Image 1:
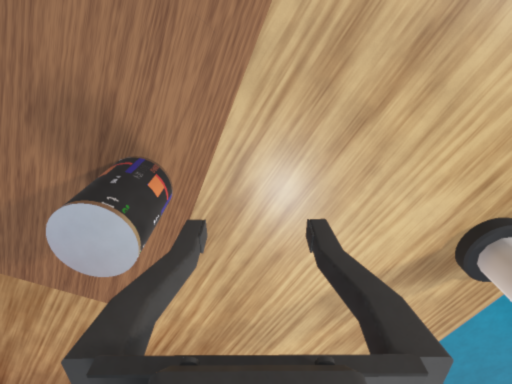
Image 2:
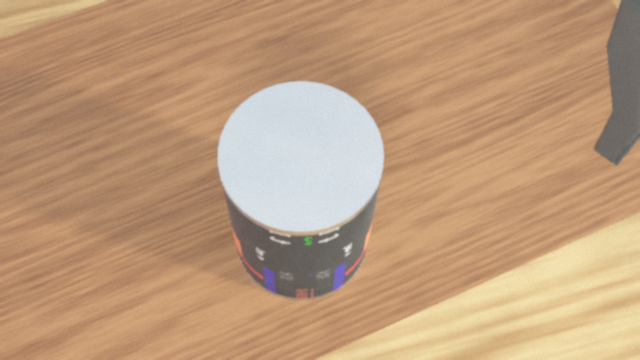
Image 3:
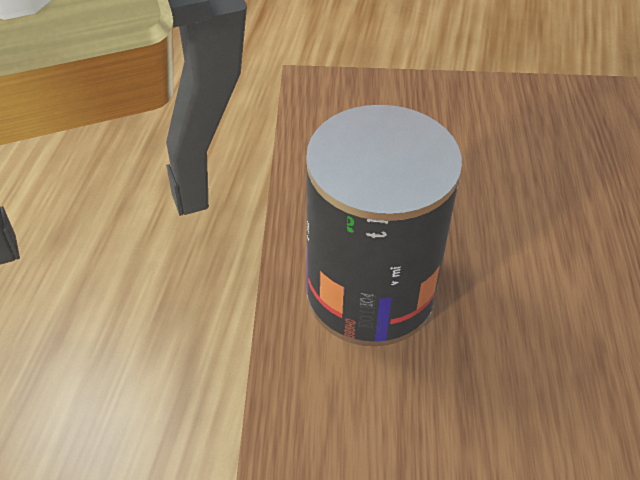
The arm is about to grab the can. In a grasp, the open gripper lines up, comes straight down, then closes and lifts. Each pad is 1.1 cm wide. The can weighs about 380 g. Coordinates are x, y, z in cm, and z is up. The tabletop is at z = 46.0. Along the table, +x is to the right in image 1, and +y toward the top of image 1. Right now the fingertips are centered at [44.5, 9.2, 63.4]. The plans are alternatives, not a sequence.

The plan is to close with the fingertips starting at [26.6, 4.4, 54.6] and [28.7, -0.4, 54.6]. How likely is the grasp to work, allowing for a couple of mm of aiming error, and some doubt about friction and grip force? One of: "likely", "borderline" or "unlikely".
unlikely

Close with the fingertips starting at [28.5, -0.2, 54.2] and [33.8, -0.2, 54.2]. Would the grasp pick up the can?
No.
